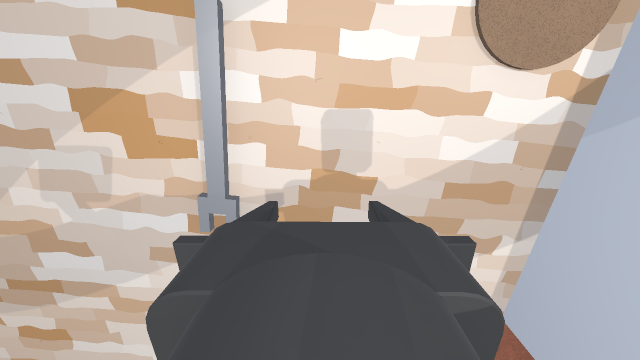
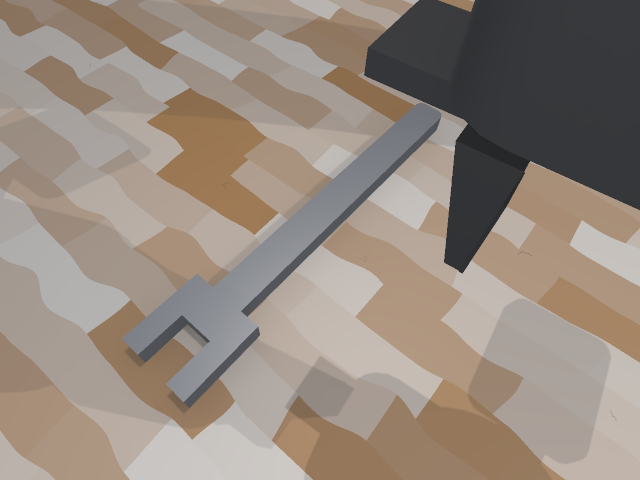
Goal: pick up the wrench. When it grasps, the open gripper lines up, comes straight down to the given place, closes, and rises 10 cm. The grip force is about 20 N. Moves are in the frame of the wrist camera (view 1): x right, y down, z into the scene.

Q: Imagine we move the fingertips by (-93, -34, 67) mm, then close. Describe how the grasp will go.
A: It's held firmly, and lifts cleanly.

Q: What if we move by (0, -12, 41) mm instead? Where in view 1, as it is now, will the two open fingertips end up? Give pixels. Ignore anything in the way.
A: (288, 186) and (356, 186)

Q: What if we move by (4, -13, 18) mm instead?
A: (289, 186) and (369, 186)
